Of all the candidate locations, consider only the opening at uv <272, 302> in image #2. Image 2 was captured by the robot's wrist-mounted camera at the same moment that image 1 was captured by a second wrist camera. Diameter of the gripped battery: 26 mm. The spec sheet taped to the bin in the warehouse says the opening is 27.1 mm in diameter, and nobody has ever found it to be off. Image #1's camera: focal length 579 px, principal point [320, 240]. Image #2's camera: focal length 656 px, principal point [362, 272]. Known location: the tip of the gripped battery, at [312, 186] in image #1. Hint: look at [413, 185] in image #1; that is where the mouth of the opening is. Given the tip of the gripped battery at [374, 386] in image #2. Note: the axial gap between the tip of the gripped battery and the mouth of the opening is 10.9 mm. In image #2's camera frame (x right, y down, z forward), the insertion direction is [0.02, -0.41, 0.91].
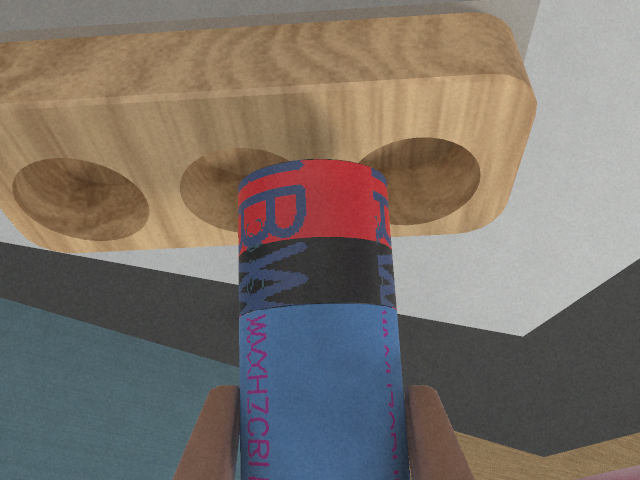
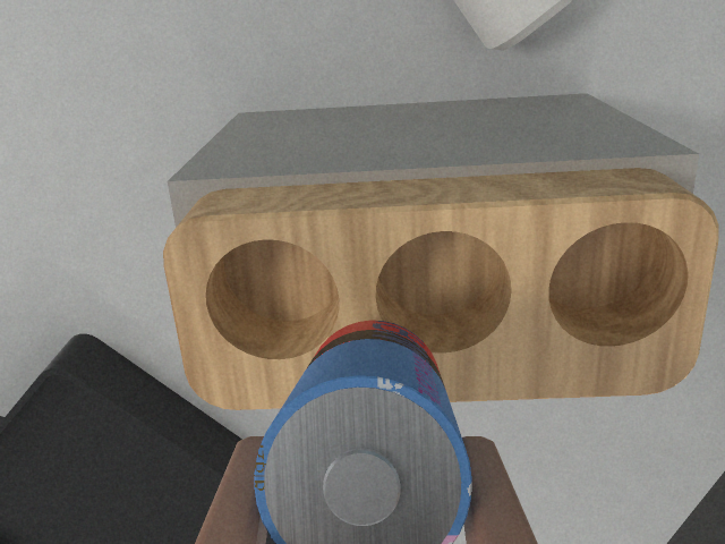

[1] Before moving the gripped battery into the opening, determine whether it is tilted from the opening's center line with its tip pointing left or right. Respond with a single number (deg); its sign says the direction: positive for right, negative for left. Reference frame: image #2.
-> 5
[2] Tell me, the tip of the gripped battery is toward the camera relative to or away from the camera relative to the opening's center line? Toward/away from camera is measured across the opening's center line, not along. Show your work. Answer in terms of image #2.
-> Image #2: tip at [374, 386], opening at [272, 302]
Image #1: tip at [312, 186], opening at [413, 185]
Let g be the gap along the axis, d the offset away from image #2's camera, and s the offset to the right in image #2
s ≈ 22.4 mm
In image #2 it looks 9.7 mm out along the axis: 0.47 g + 0.87 d - 0.16 s = 9.7
In image #1 it looks -2.6 mm out along the axis: 0.76 g - 0.6 d - 0.24 s = -2.6
Solving: g = 11.0 mm, d = 9.3 mm
Final answer: Away
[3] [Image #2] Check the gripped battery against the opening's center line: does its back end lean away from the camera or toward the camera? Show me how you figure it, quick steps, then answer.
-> If it were straight, the gripped battery would be seen about 34° from end-on
It's seen about 13° from end-on
Its back end leans 34 - 13 = 21° toward the camera, so its tip points away from the camera
Final answer: Toward
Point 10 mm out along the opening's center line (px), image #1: [419, 224]
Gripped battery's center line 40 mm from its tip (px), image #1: [323, 425]
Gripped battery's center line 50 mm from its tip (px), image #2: [362, 484]
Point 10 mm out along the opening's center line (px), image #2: [264, 325]
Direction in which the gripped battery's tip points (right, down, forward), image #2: [0.05, -0.06, 1.00]
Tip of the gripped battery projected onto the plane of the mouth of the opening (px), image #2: [374, 356]
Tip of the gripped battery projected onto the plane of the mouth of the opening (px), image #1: [311, 142]
